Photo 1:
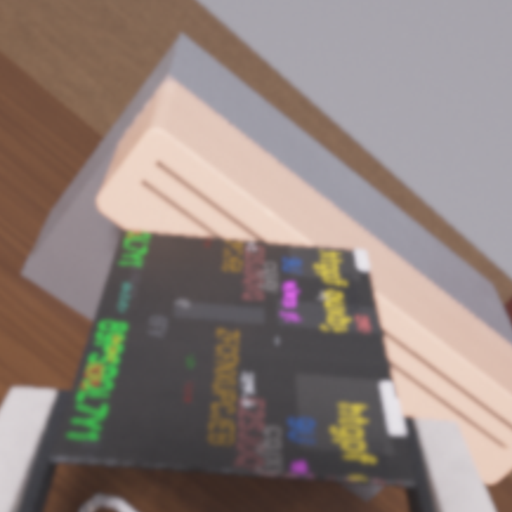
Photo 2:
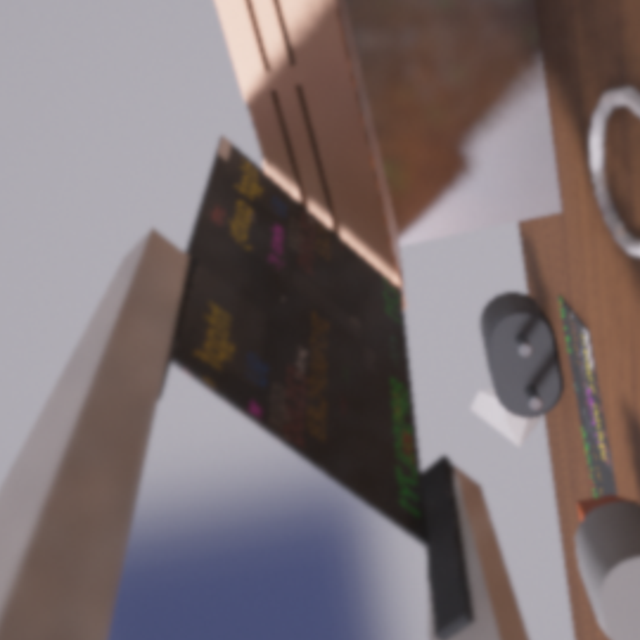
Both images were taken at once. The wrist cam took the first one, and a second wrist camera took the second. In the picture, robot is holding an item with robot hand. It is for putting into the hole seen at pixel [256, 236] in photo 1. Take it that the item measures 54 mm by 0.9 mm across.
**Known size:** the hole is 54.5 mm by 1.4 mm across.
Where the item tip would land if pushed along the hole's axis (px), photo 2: (315, 212)
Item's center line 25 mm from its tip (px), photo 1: (242, 290)
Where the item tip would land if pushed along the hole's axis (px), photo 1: (245, 237)
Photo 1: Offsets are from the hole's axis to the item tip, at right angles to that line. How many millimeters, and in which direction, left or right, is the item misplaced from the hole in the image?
2.5 mm, left
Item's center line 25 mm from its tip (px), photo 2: (312, 267)
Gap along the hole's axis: 1.7 mm
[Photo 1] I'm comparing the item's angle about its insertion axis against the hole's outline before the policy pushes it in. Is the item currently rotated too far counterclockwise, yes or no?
Yes.
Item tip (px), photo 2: (315, 216)
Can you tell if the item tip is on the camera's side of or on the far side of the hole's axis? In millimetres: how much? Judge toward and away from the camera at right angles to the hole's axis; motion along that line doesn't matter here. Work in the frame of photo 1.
0.3 mm to the far side
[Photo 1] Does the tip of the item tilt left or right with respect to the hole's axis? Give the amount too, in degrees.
0.0°
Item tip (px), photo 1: (244, 241)
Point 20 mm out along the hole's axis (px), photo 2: (302, 246)
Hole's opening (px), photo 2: (305, 207)
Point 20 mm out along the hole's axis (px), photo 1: (255, 275)
